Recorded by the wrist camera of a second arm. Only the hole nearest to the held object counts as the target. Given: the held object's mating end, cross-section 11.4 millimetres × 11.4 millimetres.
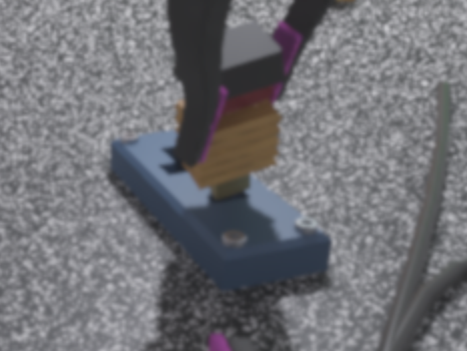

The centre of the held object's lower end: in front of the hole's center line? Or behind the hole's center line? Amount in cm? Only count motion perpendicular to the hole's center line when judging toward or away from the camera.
0.03 cm behind

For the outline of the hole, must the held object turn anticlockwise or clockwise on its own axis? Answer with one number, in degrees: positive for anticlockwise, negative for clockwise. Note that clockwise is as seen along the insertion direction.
1

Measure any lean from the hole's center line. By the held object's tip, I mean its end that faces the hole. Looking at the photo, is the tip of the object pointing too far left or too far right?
It's pointing too far right.

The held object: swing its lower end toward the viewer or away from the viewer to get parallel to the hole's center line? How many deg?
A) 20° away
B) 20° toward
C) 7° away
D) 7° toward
B

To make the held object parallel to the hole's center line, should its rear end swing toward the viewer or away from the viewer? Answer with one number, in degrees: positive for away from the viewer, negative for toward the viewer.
20

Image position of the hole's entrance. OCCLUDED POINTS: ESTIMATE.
[222, 191]

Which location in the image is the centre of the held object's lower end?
[224, 183]

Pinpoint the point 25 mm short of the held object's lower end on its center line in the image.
[226, 122]

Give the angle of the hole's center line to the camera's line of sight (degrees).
64

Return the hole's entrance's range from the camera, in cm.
26.8 cm

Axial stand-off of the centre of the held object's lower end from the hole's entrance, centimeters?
0.27 cm

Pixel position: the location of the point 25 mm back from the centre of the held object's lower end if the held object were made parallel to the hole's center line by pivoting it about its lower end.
[230, 107]

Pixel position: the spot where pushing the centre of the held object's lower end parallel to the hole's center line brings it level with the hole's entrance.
[224, 191]
